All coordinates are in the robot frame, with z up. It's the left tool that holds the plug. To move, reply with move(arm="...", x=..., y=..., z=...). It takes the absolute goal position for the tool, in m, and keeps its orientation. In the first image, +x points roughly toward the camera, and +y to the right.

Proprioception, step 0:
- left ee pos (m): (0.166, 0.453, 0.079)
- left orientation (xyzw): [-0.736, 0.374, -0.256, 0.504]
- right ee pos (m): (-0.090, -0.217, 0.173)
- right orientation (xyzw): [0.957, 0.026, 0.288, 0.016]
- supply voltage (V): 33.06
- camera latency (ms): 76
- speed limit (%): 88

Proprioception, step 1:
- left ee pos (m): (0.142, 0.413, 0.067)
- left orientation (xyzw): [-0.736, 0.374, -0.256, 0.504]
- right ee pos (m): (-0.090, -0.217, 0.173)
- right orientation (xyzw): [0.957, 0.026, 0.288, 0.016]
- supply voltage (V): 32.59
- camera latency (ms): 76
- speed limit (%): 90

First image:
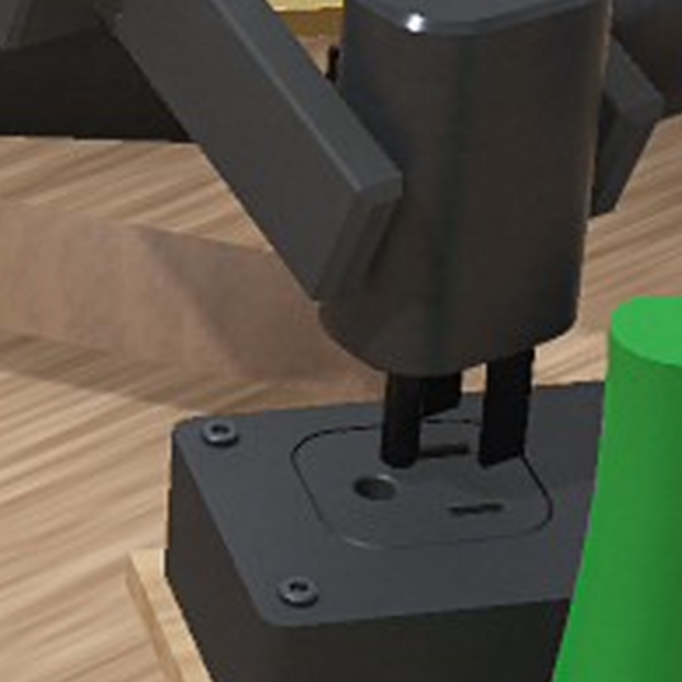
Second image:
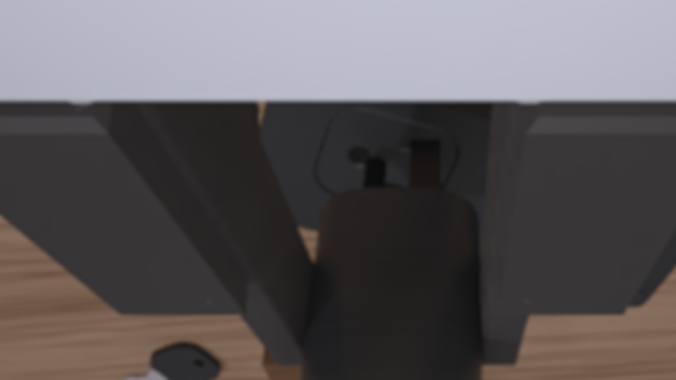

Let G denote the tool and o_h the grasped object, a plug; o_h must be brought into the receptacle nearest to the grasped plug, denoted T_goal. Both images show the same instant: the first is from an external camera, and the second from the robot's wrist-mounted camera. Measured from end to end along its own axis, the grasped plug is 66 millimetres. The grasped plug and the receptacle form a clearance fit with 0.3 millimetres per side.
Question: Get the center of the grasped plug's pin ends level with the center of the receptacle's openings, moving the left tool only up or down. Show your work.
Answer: Now at (0.142, 0.413, 0.067)
Move by (0.000, 0.000, -0.002)
x: 0.142 + 0.000 = 0.142
y: 0.413 + 0.000 = 0.413
z: 0.067 - 0.002 = 0.065
Final answer: move(arm="left", x=0.142, y=0.413, z=0.065)
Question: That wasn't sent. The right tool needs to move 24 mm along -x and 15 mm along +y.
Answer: move(arm="right", x=-0.114, y=-0.202, z=0.173)
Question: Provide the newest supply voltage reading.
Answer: 32.59 V
